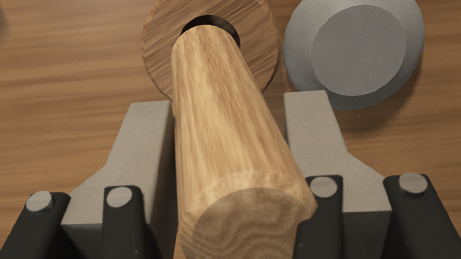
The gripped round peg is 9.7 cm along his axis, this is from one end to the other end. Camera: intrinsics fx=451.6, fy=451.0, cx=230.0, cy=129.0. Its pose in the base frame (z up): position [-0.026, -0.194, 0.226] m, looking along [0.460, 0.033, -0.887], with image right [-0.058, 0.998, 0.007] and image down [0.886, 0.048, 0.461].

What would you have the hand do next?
Tilt the gripped round peg's rear end 7° left, pivoting on its tip. Move the gripped round peg 1 mm right and 3 mm away from the camera. Then guide it straight in.
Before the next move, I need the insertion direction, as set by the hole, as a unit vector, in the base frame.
[0.00, 0.00, -1.00]
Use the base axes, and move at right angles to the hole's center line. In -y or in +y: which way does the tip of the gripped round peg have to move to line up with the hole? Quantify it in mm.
+y, 1 mm
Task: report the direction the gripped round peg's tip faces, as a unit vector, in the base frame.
[0.02, -0.12, -0.99]
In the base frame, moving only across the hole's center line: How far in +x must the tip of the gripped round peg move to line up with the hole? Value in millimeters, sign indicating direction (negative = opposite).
3
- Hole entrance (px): (209, 46)
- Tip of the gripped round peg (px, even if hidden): (205, 57)
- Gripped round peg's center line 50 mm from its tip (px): (221, 117)
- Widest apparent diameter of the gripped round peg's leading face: 56 px
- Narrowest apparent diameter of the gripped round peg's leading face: 54 px
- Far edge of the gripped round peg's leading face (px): (202, 83)
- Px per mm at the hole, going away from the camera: 2.4
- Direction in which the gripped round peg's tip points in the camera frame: [-0.13, -0.45, 0.88]
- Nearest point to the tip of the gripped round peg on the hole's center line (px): (206, 66)
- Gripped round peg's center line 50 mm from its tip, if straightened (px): (196, 119)
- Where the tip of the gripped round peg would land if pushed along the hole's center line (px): (207, 37)
